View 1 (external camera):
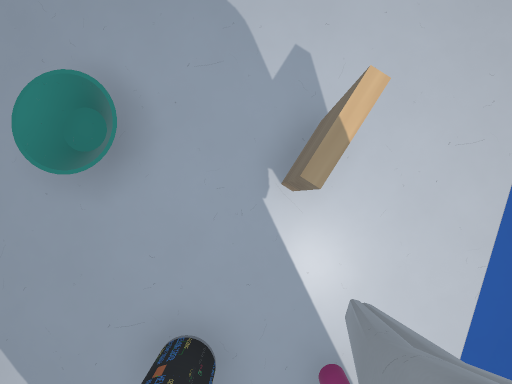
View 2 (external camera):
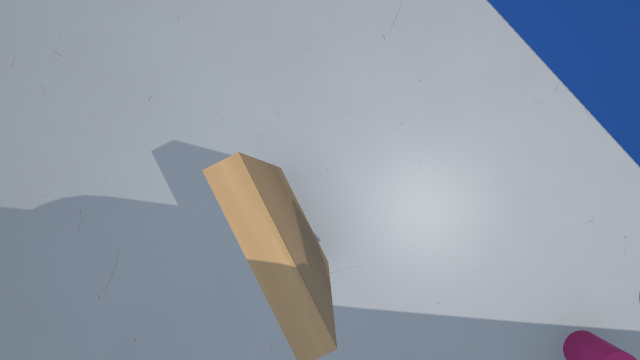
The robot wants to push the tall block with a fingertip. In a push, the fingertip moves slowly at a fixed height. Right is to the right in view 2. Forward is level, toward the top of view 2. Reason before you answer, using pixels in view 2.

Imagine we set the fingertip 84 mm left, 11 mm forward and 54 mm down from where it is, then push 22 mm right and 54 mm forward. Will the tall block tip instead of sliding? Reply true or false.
Center of mass: [287, 232]
Path: [237, 344] to [298, 196]
The push is 109 mm up, and the edge of the base is 7 mm past the center of mass.
Tipping takes table friction over about 0.1, and most tables have more.
Answer: true
